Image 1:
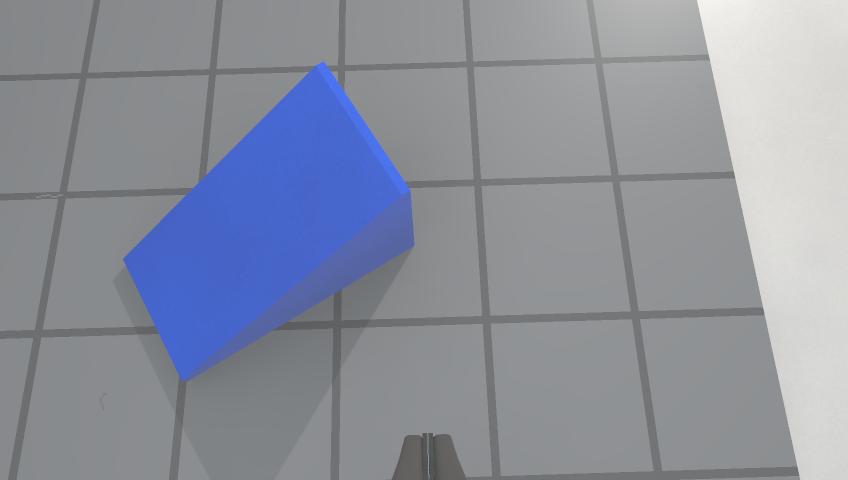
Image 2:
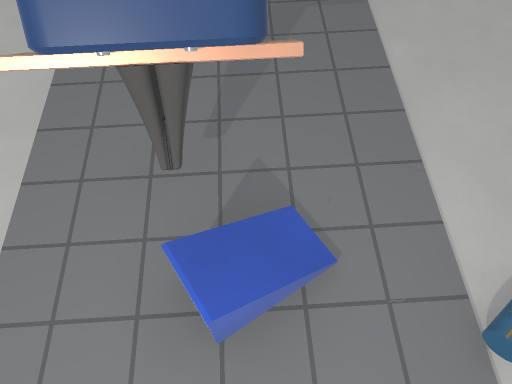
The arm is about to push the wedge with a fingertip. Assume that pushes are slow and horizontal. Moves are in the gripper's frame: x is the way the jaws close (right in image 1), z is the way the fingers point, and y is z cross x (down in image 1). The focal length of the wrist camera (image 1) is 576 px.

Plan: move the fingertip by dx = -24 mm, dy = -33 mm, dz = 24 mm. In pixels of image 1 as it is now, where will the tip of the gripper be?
(314, 254)

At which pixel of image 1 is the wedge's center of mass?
(292, 219)

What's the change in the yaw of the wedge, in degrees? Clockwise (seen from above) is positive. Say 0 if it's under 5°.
0

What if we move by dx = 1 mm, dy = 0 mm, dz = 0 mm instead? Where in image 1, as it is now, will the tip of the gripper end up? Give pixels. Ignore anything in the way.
(432, 448)
